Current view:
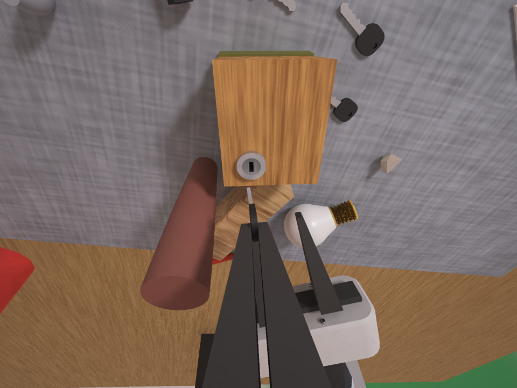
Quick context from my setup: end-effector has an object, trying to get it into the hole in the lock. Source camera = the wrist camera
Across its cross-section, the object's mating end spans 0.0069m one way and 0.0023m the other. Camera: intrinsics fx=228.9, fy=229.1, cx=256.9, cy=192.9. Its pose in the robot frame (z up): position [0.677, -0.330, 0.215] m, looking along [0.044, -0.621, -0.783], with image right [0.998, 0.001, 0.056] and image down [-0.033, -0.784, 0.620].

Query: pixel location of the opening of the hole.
(251, 166)
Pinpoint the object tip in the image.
(248, 189)
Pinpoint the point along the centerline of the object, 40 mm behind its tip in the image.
(254, 227)
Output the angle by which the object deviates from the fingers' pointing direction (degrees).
11 degrees
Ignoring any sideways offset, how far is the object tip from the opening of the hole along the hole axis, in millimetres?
3.9 mm
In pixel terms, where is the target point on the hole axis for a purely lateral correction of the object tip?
(251, 169)
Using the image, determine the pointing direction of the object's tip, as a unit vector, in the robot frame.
[-0.06, -0.09, -0.99]
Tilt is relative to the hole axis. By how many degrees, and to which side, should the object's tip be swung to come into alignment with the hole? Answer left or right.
4 degrees, right
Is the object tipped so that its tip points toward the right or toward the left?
Its tip points toward the left.
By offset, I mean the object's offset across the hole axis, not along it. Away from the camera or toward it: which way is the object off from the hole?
away
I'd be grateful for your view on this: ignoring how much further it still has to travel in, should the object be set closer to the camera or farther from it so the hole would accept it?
closer
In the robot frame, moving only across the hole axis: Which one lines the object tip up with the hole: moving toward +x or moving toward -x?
+x
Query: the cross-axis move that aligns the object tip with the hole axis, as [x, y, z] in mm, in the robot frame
[2.5, 15.3, -1.6]
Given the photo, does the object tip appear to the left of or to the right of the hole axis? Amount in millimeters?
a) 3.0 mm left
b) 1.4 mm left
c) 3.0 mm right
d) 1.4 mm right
a
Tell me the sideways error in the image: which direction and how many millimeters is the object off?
Left, 3.0 mm
